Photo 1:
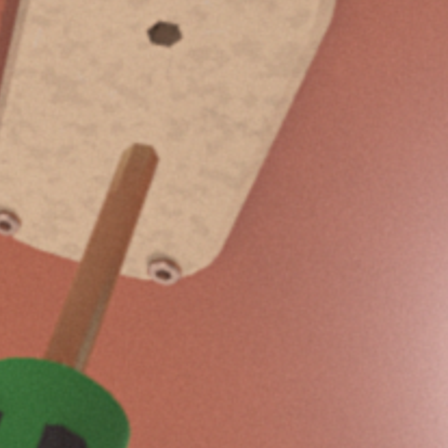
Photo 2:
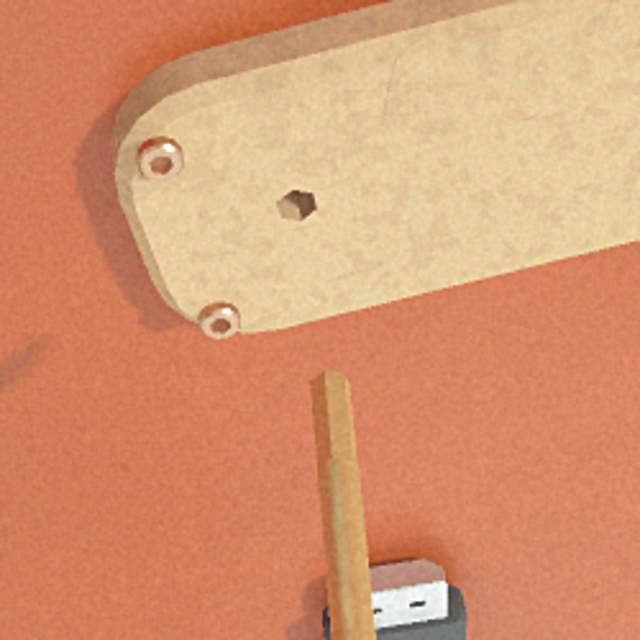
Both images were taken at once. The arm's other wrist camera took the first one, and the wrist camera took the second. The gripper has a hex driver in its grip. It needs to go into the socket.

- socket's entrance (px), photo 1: [164, 34]
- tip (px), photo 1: [141, 154]
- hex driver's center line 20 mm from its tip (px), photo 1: [102, 261]
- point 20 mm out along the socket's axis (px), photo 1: [128, 126]
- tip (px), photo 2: [329, 381]
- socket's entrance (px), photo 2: [297, 205]
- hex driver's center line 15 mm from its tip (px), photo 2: [342, 517]
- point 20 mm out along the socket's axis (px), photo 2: [327, 360]
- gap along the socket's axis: 24.4 mm
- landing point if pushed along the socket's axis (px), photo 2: [291, 189]
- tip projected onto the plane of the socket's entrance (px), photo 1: [184, 37]
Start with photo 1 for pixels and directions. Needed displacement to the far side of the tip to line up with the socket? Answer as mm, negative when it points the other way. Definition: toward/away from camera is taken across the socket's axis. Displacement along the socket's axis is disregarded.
0.1
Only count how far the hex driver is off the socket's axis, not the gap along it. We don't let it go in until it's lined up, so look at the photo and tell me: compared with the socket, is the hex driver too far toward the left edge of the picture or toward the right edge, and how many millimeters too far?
Toward the right edge, 2.2 mm
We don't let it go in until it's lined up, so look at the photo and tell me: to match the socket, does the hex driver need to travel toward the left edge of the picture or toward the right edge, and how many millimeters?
Toward the left edge, 2.2 mm
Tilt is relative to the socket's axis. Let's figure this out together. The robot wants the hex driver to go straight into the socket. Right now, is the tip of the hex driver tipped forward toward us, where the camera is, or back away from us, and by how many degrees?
Back away from us, 5 degrees.
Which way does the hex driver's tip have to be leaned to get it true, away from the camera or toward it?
Toward
